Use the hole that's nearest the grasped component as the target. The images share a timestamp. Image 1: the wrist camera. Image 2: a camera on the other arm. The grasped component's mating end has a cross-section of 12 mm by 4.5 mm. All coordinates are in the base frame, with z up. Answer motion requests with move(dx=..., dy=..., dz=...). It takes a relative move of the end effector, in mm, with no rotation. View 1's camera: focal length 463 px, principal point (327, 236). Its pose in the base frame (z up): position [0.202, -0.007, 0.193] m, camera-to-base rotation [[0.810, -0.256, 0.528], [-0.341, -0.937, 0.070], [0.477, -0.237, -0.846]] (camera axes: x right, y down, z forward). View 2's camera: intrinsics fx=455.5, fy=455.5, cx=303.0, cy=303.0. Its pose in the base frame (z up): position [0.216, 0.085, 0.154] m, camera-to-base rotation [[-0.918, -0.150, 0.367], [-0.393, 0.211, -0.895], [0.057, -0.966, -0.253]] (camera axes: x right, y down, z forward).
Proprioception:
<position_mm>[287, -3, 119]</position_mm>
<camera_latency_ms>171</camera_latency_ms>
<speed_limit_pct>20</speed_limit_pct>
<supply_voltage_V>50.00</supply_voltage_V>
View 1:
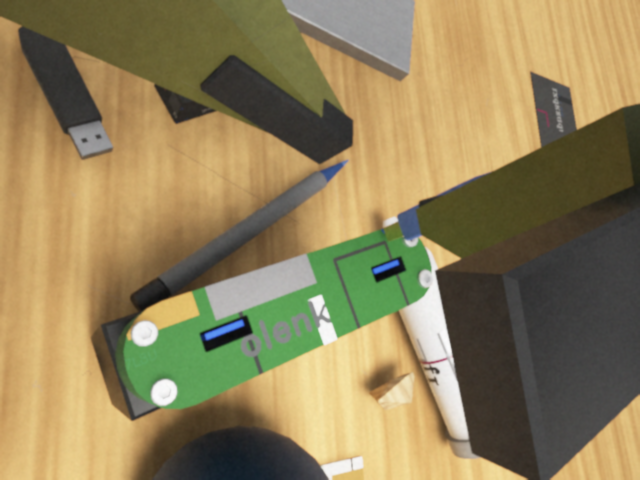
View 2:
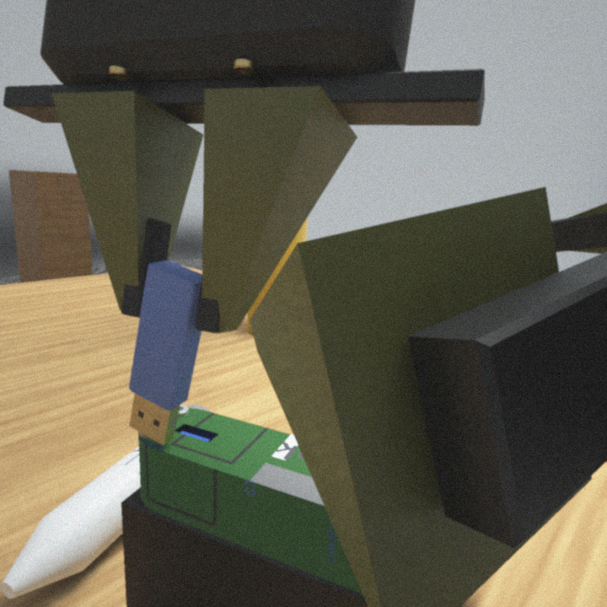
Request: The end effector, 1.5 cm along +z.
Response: move(dx=0, dy=0, dz=15)
